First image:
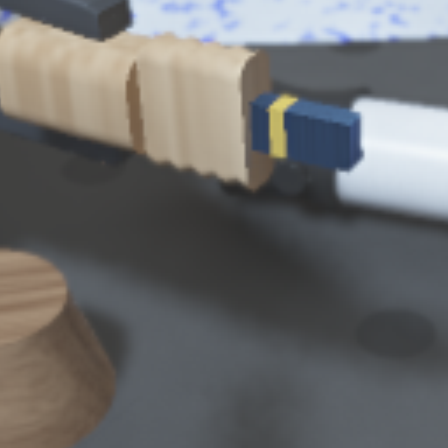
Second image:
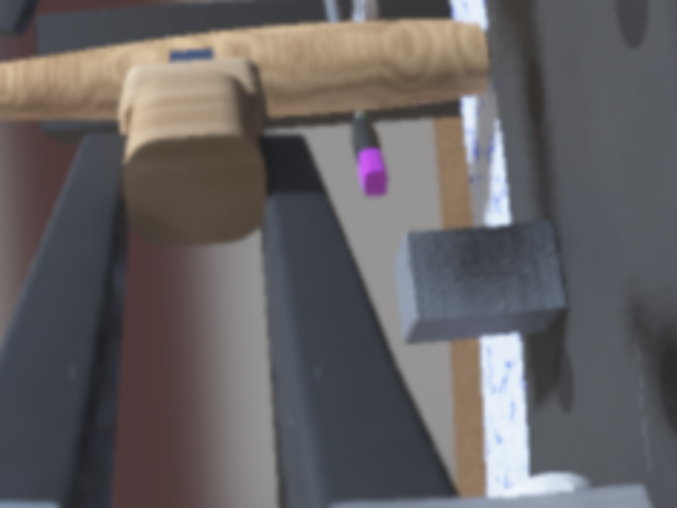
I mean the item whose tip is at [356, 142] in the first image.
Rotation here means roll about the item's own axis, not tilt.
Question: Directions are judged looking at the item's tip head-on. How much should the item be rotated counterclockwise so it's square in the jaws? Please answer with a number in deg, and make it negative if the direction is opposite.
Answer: 5
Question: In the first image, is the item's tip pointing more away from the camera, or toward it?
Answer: Toward
